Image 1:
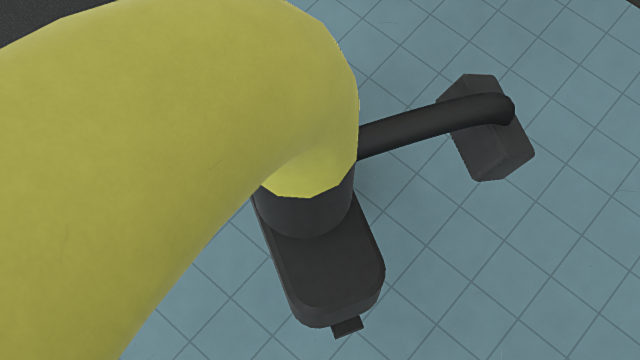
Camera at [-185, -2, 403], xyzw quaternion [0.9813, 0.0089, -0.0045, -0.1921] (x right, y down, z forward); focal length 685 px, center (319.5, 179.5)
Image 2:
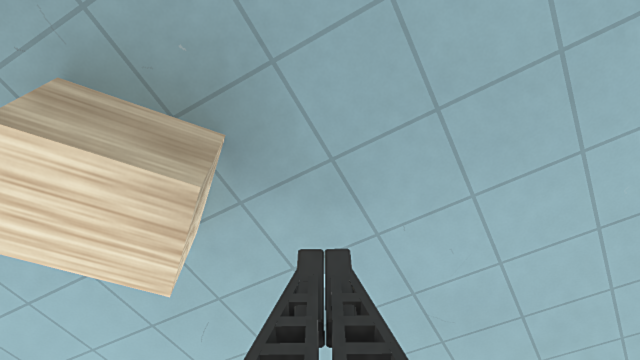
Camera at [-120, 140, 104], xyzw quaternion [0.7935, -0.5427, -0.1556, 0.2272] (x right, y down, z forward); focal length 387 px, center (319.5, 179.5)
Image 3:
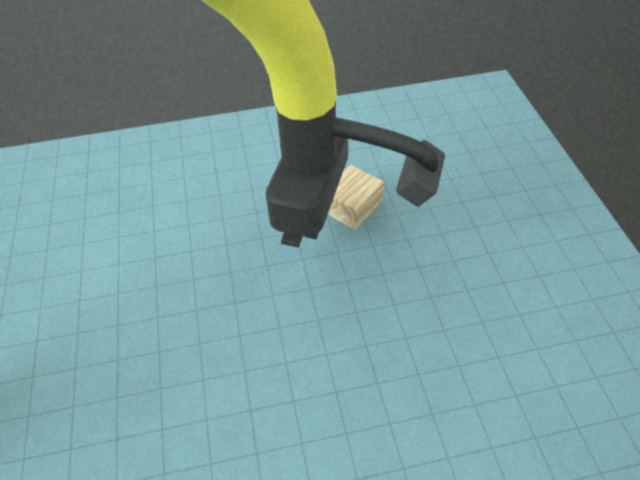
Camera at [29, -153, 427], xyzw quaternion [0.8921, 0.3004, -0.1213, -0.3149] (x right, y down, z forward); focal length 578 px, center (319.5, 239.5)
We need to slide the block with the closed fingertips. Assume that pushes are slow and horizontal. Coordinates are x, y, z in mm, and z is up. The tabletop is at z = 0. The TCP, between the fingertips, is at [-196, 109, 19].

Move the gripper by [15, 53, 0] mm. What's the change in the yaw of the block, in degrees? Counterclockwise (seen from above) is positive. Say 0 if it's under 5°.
31

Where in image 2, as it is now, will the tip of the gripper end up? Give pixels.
[150, 166]

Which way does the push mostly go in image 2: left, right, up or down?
left

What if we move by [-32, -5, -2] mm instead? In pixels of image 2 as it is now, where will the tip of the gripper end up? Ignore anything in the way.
[303, 323]

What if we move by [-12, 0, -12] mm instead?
[310, 261]

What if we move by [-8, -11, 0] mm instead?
[349, 288]
